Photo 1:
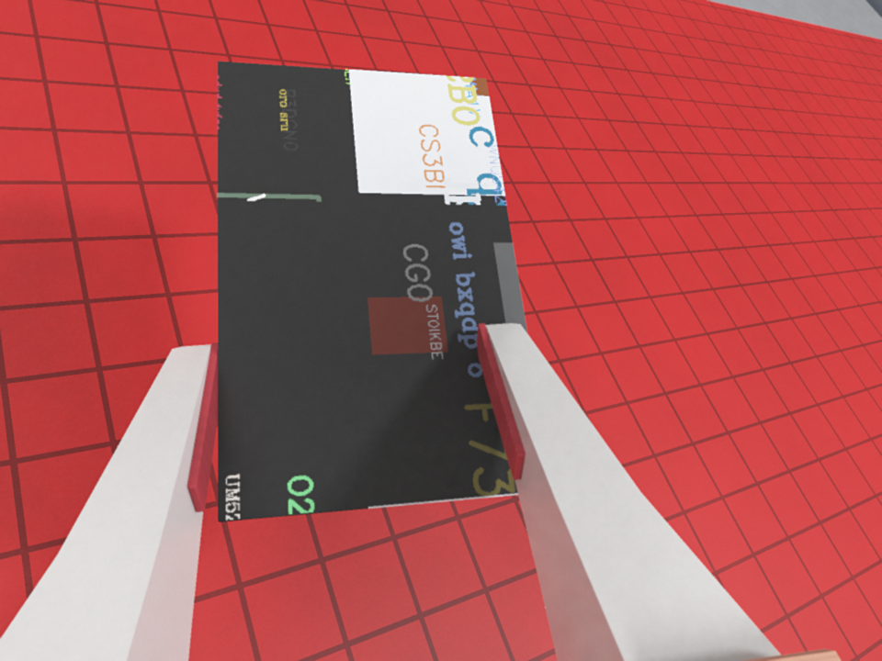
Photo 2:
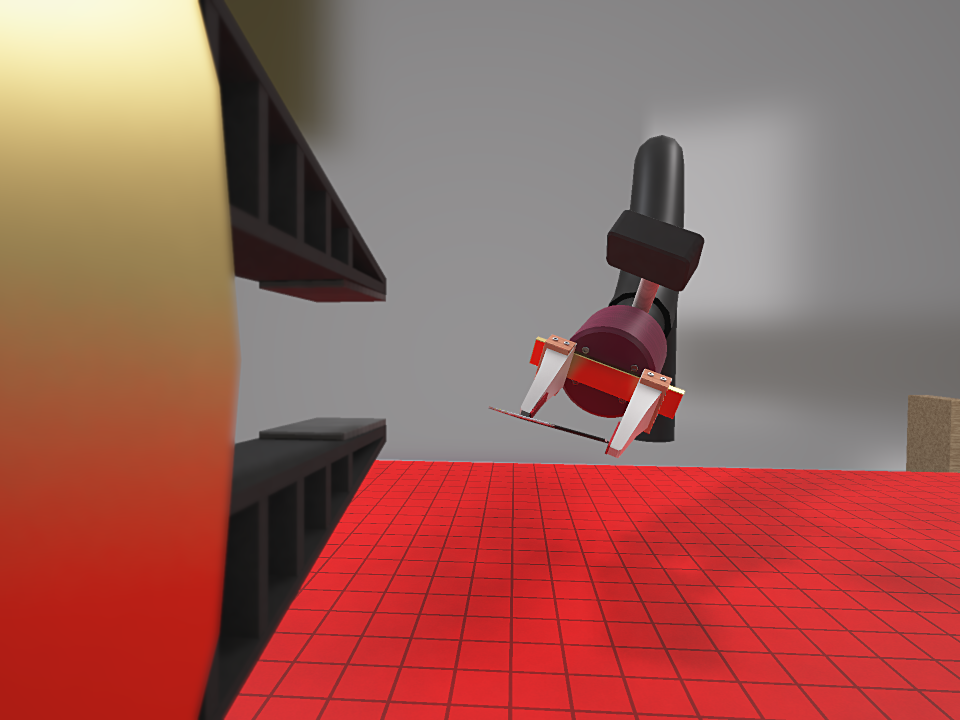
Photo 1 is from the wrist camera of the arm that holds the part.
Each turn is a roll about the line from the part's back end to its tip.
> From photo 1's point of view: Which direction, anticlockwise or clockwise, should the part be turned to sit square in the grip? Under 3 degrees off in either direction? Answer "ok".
Anticlockwise
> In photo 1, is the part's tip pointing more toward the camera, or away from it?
Away
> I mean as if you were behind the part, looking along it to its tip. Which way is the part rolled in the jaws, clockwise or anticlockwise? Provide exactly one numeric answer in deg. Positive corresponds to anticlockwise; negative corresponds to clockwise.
-7
